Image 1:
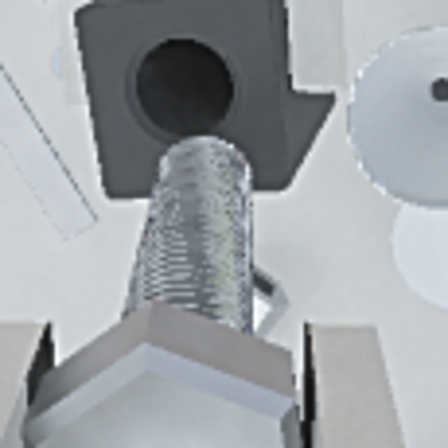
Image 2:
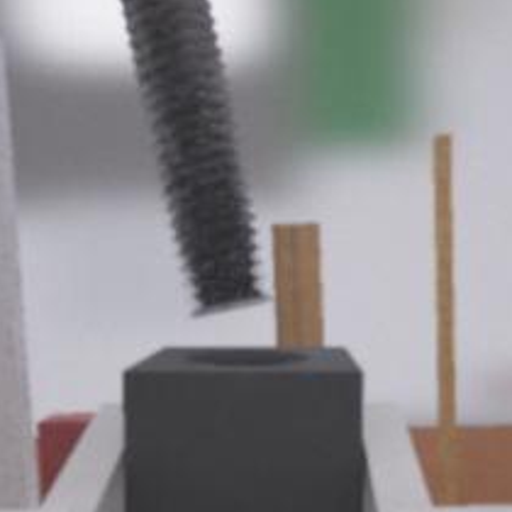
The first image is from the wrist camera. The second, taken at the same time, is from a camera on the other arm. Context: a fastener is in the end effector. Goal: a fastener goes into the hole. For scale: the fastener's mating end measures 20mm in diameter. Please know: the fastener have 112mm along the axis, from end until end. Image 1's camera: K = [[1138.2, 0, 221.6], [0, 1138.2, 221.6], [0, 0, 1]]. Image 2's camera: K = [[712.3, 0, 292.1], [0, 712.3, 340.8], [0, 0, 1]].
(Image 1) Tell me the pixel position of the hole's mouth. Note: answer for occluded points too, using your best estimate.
(181, 90)
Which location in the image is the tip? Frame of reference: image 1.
(203, 180)
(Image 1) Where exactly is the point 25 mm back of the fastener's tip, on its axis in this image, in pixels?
(198, 222)
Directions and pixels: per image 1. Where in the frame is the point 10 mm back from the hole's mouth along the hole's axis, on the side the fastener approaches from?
(168, 102)
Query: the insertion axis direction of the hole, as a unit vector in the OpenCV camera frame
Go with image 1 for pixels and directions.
[0.23, -0.34, 0.91]
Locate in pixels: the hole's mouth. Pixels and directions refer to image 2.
(247, 357)
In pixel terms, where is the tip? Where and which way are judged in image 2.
(231, 310)
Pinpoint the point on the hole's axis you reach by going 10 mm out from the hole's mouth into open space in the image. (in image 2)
(247, 306)
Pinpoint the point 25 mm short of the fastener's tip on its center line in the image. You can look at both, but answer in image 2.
(207, 197)
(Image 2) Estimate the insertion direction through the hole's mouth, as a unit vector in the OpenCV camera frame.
[0.00, 1.00, 0.09]
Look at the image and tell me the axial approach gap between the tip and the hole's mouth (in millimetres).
8.5
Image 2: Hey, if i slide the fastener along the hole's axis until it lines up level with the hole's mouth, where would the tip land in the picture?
(231, 348)
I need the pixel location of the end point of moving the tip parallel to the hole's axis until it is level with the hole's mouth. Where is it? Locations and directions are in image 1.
(213, 167)
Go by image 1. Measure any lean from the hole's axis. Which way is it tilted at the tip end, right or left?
left
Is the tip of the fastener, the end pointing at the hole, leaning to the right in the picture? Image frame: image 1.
No
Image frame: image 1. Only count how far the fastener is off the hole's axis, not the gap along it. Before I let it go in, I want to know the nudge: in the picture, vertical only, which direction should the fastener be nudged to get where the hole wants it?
Up
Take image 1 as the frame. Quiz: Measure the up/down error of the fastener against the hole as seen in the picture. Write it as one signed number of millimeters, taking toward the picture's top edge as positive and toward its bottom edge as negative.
-16.4 mm
